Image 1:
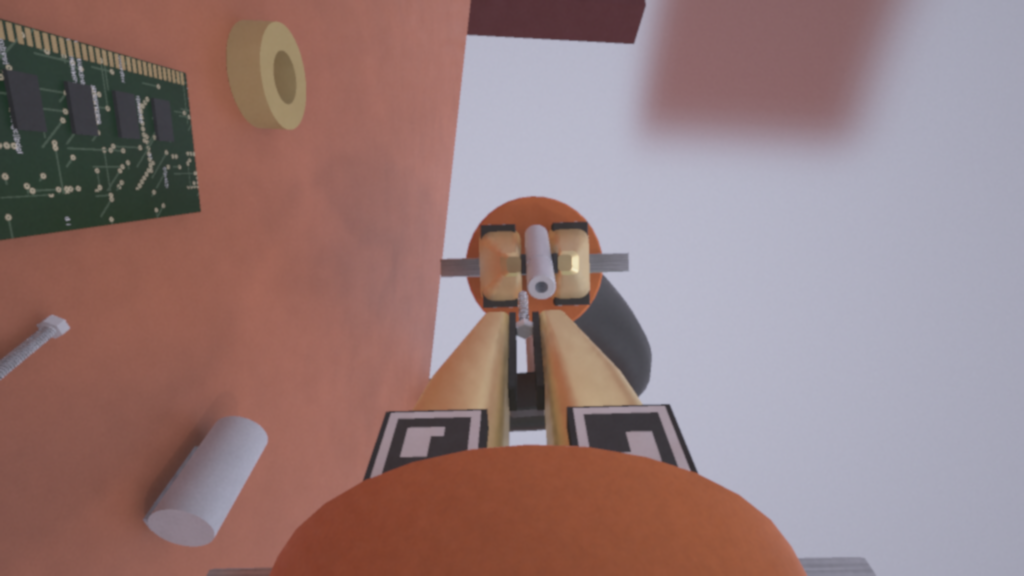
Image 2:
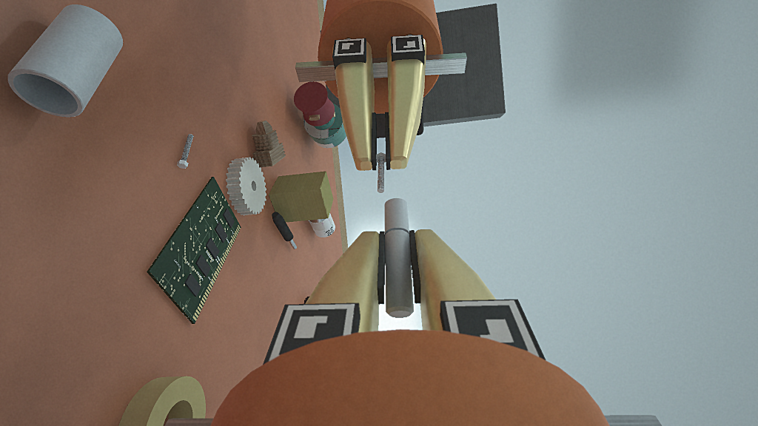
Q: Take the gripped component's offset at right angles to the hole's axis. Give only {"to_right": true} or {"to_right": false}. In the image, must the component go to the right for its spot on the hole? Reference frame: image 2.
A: {"to_right": true}

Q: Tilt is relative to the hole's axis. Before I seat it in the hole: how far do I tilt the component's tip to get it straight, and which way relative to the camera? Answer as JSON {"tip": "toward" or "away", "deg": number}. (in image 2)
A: {"tip": "away", "deg": 2}

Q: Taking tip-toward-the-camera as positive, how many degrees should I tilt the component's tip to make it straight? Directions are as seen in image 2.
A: -2 degrees

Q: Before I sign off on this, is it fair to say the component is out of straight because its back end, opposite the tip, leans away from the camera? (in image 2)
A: Yes

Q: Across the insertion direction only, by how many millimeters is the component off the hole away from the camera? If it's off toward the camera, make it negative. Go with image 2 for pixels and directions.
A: +3 mm

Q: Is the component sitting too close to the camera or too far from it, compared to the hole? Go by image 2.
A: Too far

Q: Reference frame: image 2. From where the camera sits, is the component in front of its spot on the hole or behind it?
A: behind
